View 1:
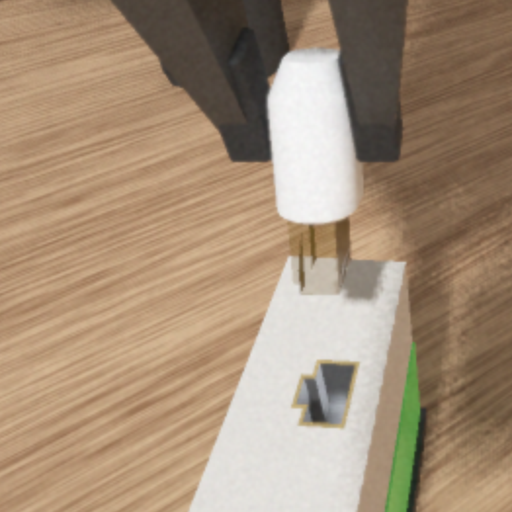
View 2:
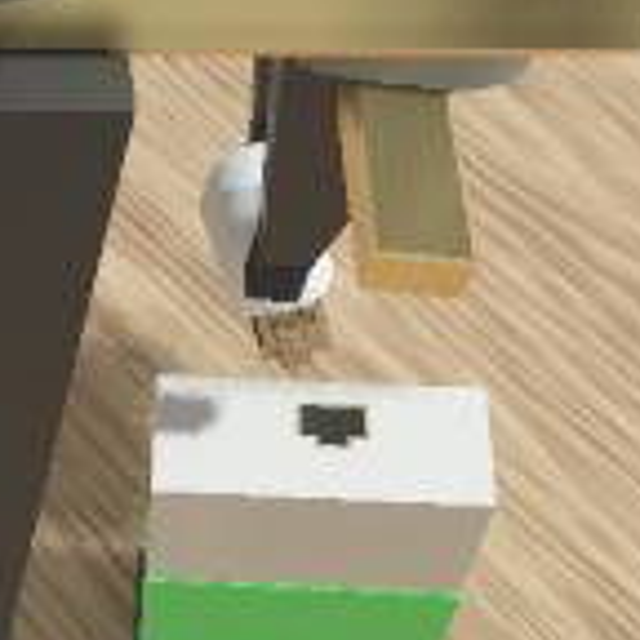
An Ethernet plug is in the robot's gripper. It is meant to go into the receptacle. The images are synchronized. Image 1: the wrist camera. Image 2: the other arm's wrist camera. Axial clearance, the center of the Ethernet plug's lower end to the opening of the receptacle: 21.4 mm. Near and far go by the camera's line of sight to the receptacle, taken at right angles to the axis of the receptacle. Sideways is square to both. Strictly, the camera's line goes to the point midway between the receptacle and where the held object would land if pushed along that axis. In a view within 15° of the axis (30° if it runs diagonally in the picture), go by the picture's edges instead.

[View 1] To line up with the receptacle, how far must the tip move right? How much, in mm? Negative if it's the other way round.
-3.6
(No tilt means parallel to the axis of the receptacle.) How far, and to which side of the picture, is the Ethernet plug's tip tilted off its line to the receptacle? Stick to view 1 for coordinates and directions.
6° to the left
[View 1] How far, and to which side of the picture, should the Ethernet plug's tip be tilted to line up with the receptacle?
6° to the right
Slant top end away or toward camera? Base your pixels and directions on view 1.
toward
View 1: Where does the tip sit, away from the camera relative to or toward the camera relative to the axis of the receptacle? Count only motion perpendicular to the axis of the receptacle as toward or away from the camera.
away
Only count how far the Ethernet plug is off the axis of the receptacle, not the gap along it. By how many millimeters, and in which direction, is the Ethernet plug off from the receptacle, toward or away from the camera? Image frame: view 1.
8.6 mm away from the camera
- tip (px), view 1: (327, 277)
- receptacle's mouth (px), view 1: (330, 392)
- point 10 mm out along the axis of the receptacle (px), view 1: (323, 360)
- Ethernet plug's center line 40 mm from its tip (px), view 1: (313, 60)
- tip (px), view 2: (296, 342)
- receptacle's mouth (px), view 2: (332, 421)
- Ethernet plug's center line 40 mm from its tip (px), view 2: (247, 170)
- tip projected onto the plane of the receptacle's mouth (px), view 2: (282, 419)
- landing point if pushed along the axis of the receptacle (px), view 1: (341, 349)
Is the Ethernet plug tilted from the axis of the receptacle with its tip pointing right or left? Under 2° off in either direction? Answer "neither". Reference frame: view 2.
right
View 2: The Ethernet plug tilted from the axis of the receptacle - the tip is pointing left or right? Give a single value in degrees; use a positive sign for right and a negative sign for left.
17
